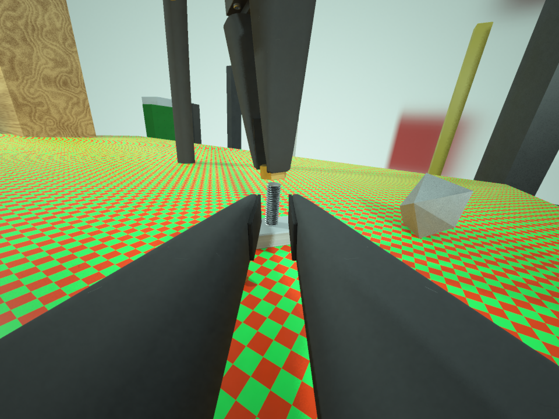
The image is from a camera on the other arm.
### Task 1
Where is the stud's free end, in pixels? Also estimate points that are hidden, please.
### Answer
(274, 183)

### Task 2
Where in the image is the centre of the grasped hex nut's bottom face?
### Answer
(273, 177)

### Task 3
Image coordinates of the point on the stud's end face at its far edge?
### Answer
(274, 182)

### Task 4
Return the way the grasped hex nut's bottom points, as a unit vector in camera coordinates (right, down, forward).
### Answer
[0.04, 0.95, 0.32]

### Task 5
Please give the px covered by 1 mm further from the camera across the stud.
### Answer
0.3

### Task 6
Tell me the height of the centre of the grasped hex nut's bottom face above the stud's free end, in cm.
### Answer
0.49 cm

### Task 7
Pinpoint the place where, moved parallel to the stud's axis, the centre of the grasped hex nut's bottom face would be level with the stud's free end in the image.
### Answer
(273, 183)

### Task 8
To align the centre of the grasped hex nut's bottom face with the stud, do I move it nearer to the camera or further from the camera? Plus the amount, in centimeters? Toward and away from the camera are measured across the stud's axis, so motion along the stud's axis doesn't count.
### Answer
Can't tell exactly from this view: somewhere between 1.30 cm nearer and 0.20 cm further. A closer look or another angle would help.

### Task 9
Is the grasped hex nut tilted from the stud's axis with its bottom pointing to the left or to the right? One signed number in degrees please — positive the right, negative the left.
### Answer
6

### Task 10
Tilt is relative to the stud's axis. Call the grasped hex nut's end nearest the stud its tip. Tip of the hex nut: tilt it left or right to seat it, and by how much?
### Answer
Left by 6°
